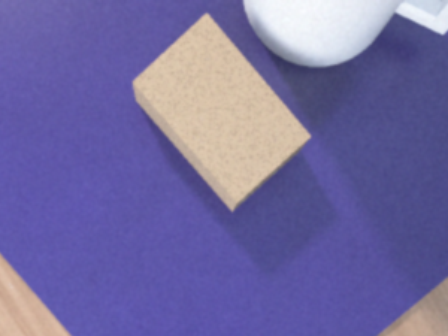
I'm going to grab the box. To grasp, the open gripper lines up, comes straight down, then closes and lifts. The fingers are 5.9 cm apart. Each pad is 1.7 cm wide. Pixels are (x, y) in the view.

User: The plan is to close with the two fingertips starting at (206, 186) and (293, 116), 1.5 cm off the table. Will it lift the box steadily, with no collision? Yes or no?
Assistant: Yes
